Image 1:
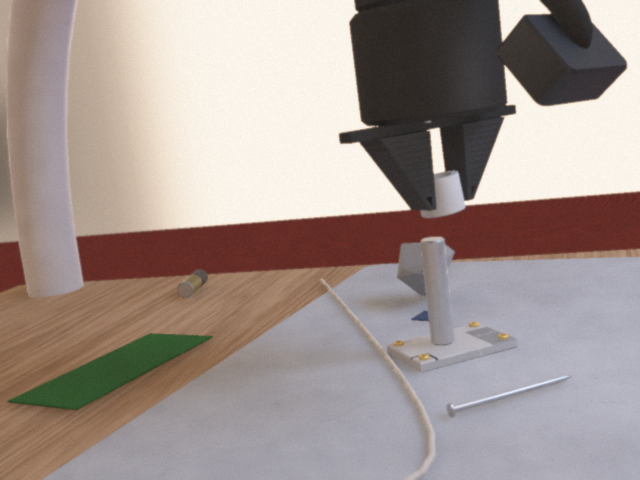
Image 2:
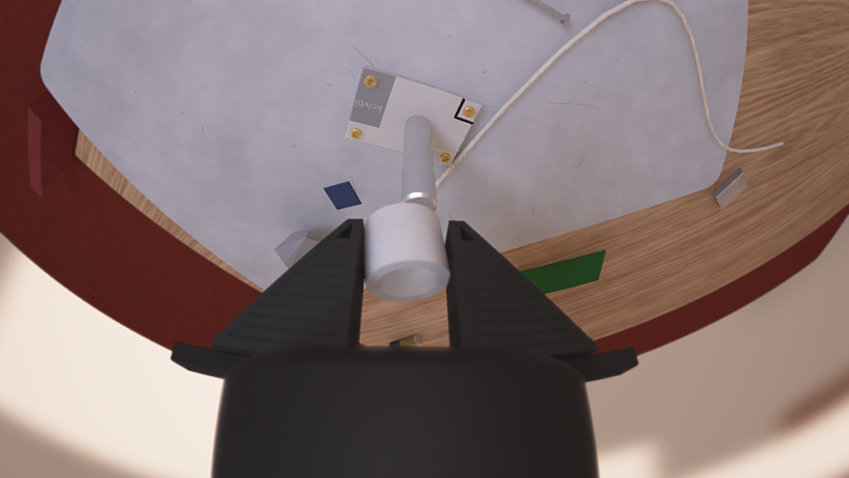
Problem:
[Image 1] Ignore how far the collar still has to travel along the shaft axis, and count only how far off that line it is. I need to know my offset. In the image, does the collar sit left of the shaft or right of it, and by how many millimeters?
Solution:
Right of it, 8.1 mm
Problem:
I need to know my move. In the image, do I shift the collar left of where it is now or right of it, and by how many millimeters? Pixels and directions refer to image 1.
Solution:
Left of it, 8.1 mm
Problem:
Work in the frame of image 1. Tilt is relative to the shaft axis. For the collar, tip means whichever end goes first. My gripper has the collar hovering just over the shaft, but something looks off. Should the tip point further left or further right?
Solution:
Further left.
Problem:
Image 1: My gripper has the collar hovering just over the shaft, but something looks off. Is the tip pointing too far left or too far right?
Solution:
Too far right.
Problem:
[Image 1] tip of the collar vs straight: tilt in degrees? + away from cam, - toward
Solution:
+2°
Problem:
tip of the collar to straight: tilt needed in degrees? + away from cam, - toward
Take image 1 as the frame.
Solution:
-2°
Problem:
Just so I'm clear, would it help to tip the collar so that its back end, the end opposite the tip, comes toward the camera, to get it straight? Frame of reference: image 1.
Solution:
No
